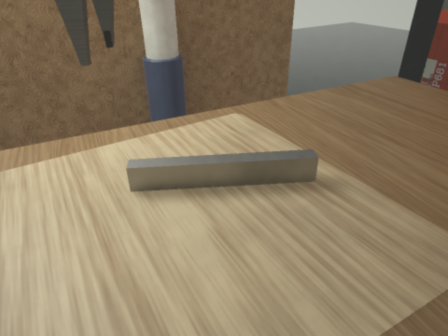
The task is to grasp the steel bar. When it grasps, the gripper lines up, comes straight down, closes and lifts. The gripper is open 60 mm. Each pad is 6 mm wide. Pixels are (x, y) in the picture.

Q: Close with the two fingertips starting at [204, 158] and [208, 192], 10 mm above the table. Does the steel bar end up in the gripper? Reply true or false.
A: true
